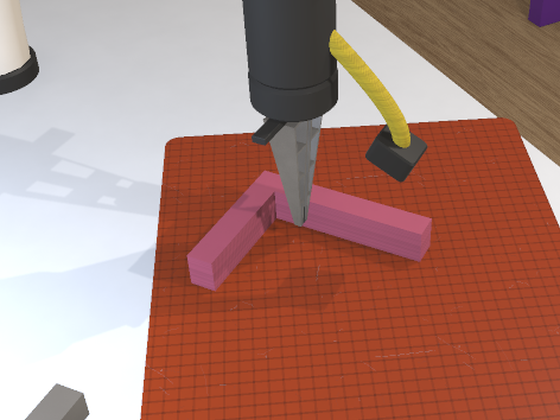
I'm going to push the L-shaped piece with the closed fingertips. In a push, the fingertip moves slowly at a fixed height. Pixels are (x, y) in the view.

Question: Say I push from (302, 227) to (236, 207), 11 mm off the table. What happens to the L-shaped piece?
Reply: It slides along with almost no turn.
